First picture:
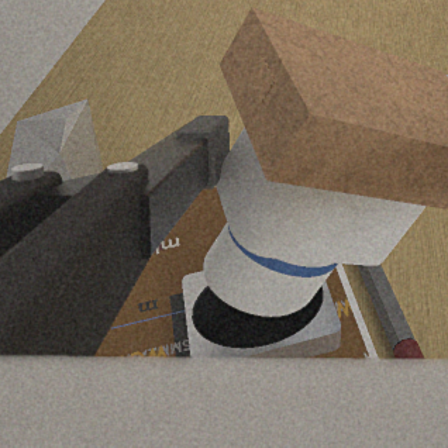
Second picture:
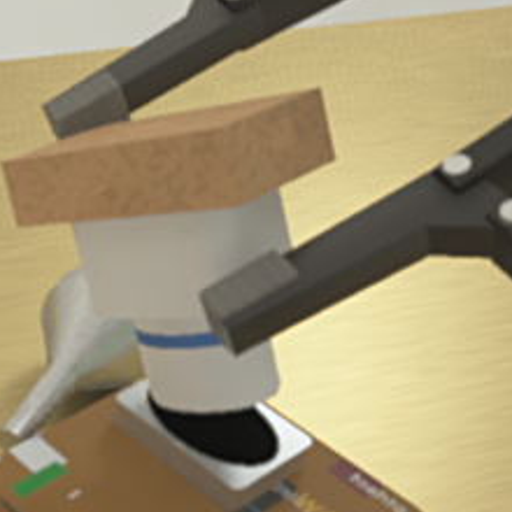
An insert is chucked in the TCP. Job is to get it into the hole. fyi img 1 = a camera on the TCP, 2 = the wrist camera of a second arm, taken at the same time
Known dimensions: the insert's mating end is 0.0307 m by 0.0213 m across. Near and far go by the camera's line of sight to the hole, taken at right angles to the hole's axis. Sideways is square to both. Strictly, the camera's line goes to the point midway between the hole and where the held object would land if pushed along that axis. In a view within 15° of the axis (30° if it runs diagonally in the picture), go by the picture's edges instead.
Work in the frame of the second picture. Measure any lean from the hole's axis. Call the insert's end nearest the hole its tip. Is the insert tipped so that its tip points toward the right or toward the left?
Its tip points toward the right.

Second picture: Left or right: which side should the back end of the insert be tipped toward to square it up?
Right

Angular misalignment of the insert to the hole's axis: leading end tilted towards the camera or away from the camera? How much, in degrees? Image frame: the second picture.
Towards, 18°

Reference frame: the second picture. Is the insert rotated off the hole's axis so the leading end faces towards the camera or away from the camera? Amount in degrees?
Towards, 18°

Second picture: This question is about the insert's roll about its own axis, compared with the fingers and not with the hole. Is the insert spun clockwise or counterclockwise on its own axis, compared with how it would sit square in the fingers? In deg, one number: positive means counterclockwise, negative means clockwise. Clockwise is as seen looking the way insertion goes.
27

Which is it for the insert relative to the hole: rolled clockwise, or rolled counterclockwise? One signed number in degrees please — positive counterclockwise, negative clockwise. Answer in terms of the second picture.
6
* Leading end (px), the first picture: [258, 279]
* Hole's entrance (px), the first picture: [258, 302]
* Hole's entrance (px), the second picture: [212, 418]
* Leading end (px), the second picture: [215, 393]
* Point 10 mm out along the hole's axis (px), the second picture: [220, 384]
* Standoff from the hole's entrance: 7.5 mm
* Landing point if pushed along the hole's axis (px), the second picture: [209, 418]
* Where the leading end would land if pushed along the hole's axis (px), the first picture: [259, 299]
